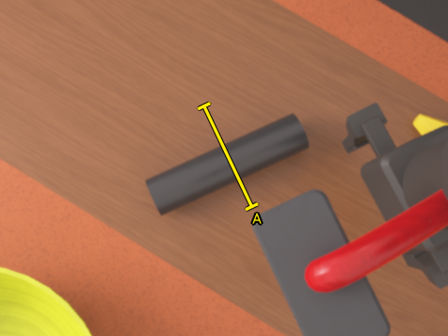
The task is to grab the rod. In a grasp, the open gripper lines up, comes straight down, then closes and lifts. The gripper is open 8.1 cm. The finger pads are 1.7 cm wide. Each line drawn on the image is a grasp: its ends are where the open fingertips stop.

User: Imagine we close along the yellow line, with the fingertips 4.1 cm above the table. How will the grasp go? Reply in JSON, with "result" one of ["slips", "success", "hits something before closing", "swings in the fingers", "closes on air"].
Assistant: {"result": "closes on air"}
